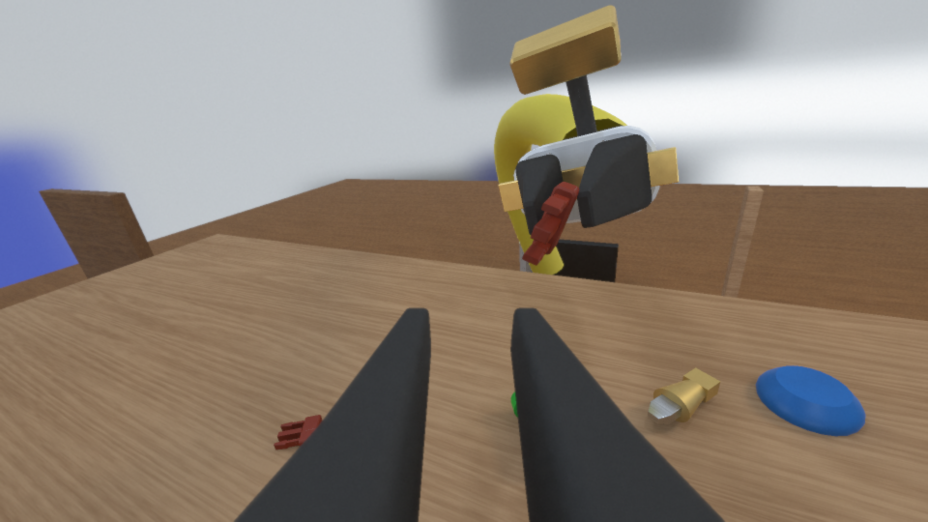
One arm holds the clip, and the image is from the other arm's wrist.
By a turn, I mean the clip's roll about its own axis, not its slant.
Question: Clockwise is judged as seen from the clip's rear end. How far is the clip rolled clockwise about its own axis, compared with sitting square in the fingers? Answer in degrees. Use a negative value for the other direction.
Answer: -31

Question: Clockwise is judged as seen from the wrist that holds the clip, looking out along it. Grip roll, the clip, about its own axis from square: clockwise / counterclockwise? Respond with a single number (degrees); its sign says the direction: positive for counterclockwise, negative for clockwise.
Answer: 31
